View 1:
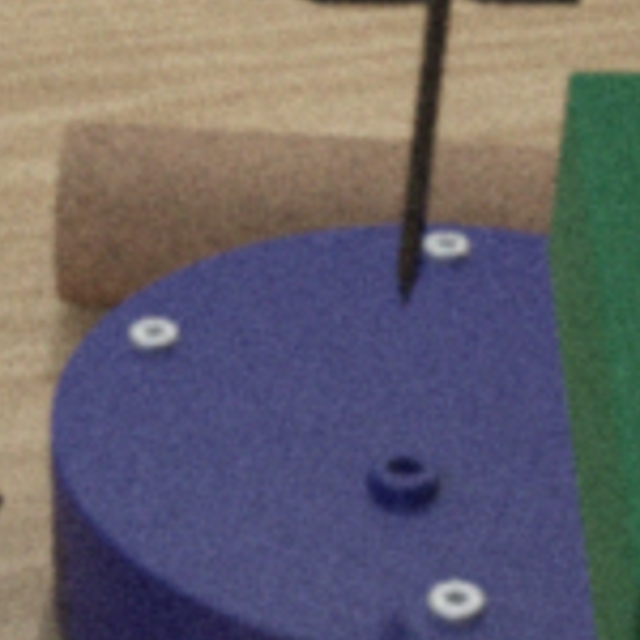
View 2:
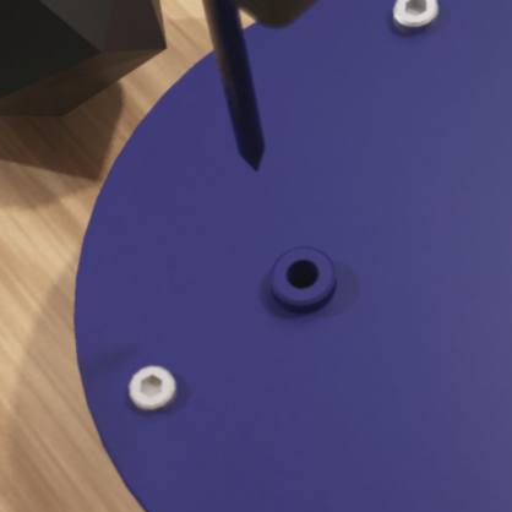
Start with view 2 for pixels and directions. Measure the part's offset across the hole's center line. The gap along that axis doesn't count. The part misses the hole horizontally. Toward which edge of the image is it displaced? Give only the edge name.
left
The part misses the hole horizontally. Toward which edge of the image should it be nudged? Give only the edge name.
right
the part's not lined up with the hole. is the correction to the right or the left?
to the right
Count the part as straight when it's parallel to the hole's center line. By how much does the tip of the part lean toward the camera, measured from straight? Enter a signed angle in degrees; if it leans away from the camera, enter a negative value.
-3°
